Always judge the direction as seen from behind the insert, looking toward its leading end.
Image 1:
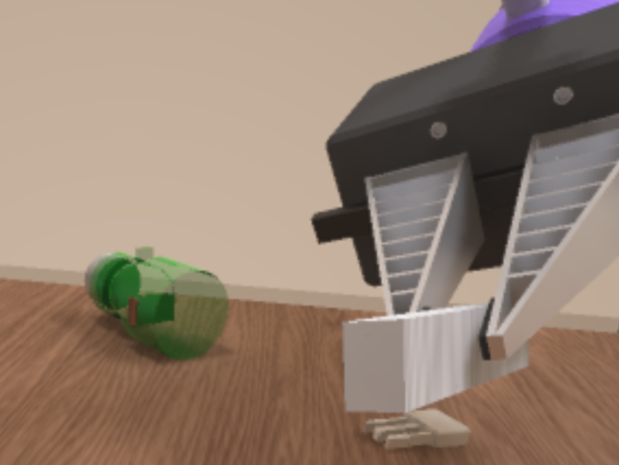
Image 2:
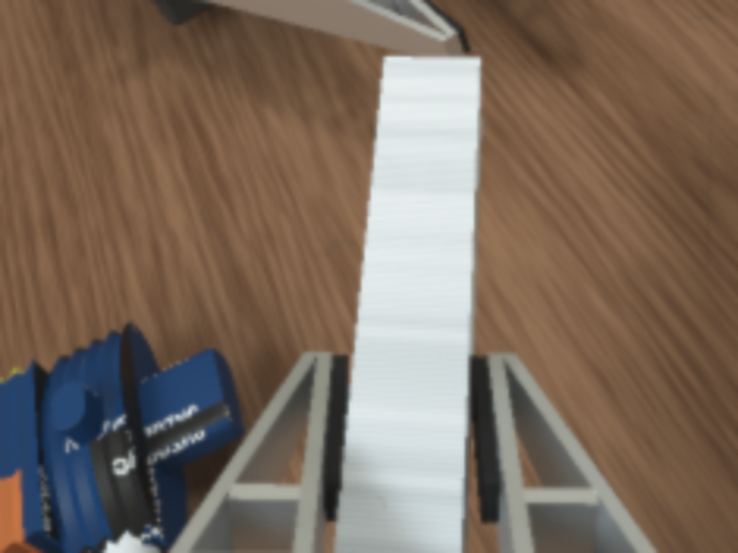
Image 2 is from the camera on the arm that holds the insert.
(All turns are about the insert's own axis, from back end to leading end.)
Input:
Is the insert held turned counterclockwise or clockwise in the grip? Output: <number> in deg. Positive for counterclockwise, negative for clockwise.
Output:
+4.1

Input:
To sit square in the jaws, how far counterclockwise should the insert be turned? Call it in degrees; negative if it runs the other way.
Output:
-4.1

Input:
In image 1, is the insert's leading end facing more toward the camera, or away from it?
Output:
Toward
